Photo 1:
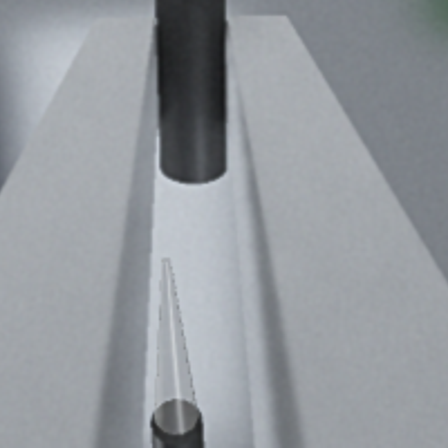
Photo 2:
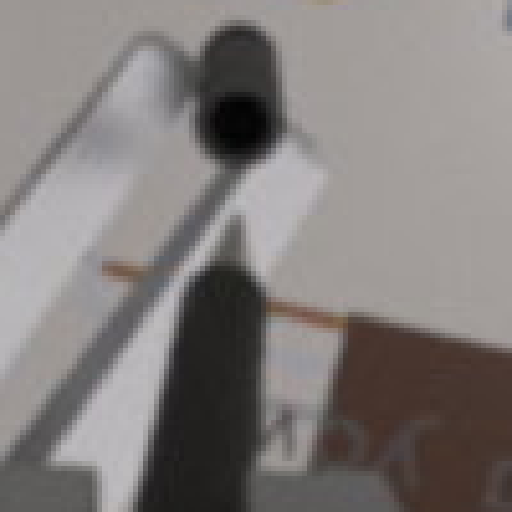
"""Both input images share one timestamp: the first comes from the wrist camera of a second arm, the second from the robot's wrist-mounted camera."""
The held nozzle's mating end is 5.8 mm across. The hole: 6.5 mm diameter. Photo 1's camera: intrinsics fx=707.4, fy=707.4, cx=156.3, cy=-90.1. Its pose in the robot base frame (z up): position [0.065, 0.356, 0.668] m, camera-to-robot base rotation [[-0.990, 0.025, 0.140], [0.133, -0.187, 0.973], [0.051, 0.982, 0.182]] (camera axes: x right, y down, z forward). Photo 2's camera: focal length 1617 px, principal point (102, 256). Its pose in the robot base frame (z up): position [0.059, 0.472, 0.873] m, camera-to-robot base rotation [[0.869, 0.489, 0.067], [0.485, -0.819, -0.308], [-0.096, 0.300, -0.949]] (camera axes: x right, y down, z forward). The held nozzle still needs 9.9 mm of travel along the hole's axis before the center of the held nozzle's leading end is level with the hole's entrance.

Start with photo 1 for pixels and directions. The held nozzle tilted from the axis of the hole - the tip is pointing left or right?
left
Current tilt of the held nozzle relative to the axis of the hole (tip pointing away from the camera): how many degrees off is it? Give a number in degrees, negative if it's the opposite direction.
1
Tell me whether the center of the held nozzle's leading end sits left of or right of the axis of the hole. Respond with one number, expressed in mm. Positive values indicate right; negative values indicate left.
-3.8
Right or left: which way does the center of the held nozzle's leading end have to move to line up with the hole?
right
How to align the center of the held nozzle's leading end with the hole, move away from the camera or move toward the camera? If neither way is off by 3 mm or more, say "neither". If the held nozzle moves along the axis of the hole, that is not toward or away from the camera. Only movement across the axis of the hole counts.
away
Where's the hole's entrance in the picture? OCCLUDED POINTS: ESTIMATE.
(193, 165)
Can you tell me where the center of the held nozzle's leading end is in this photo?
(166, 260)
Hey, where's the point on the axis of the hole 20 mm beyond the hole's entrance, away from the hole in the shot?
(196, 299)
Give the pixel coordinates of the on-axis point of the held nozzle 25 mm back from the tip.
(177, 431)
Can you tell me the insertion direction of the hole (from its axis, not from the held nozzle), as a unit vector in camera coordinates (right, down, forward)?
[-0.03, -0.98, -0.18]
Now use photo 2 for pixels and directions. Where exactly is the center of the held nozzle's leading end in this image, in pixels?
(237, 218)
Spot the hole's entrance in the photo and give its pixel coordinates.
(238, 123)
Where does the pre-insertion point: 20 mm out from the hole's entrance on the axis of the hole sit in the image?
(239, 179)
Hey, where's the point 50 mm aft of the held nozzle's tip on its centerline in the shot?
(202, 448)
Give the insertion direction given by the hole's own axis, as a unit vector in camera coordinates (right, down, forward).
[0.08, -0.32, 0.95]
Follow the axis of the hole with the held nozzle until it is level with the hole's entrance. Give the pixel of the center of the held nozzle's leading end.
(237, 188)
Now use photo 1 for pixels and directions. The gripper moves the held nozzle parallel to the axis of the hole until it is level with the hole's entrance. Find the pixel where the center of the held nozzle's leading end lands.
(164, 188)
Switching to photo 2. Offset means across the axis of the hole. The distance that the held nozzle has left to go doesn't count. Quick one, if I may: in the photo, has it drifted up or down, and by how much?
Down, 6.5 mm
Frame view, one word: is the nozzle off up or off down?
down
